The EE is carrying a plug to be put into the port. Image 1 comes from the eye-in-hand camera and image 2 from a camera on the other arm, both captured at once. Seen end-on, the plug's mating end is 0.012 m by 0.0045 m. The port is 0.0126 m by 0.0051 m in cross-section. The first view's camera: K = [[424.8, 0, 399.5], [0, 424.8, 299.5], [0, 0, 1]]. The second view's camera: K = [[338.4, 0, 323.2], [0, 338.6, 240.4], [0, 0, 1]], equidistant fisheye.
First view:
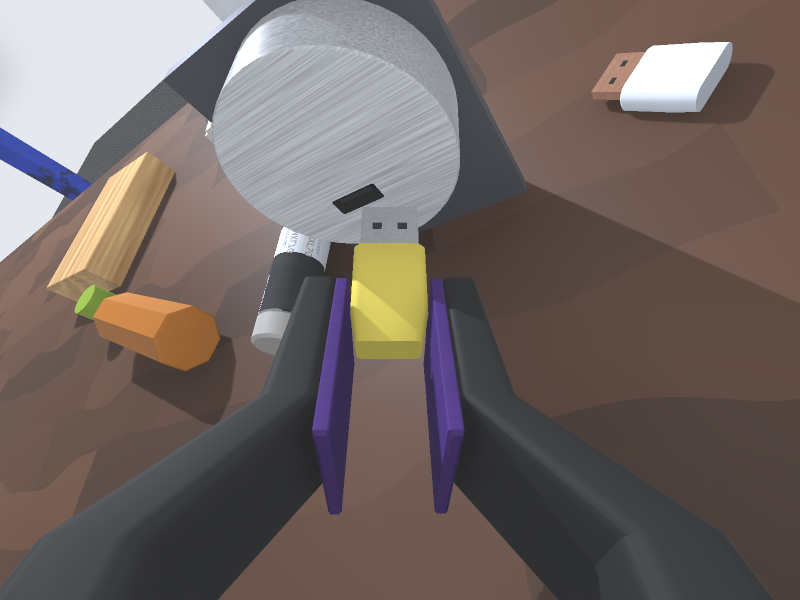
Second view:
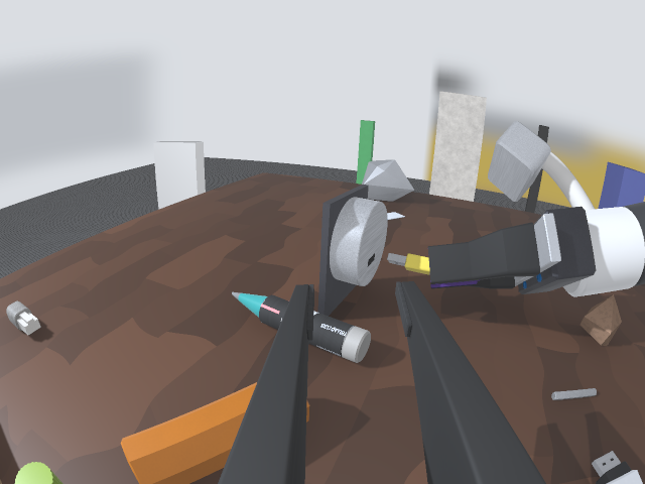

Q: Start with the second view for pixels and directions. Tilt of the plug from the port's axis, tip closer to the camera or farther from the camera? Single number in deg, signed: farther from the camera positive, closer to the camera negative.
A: -3
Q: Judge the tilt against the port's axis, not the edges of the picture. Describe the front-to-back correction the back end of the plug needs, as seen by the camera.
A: Leaning toward the camera
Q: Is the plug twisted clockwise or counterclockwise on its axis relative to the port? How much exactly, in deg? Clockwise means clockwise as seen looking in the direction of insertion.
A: Clockwise, 34°
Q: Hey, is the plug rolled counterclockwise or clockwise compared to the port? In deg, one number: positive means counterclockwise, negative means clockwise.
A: -34
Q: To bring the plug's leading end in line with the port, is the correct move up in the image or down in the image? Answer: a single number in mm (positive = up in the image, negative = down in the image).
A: -3.9
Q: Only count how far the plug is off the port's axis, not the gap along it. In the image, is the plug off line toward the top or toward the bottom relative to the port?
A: Toward the top
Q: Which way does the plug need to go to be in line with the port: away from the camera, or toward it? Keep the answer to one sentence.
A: It needs to go toward the camera.
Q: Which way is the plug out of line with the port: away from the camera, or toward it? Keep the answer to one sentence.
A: It is out of line away from the camera.
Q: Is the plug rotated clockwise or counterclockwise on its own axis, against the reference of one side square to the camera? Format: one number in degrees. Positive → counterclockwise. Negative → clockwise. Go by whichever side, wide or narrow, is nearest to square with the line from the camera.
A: -10
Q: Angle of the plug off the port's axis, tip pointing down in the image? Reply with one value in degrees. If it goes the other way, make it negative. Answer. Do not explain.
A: 1
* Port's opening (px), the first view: (357, 199)
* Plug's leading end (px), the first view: (389, 213)
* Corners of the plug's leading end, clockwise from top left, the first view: (362, 205), (417, 206), (416, 220), (363, 220)
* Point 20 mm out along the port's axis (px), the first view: (349, 266)
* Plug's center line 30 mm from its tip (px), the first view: (389, 332)
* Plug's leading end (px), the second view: (389, 257)
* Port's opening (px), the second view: (371, 259)
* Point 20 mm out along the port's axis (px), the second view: (401, 267)
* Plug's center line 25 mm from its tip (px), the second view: (426, 265)
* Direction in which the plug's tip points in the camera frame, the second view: [-0.91, -0.19, 0.36]
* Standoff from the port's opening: 8.7 mm
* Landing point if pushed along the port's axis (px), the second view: (376, 254)
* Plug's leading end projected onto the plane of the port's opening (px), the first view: (391, 185)
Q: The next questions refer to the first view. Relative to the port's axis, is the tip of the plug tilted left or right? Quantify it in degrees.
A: Left, 3°
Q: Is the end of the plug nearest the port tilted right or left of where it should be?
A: left
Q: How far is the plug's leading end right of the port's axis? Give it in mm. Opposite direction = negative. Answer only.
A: 7.7
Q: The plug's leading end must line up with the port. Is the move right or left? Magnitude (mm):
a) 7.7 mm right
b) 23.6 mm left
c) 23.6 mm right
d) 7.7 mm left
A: d
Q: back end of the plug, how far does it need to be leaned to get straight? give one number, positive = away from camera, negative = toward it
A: +2°
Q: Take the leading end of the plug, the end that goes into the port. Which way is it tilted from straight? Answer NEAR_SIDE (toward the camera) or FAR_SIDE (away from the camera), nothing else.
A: FAR_SIDE
